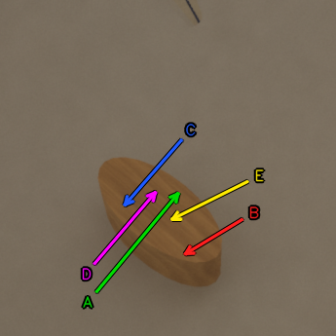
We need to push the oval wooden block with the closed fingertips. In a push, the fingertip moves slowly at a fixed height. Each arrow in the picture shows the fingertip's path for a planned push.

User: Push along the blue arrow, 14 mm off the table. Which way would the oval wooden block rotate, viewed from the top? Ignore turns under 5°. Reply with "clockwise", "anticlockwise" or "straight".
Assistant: anticlockwise
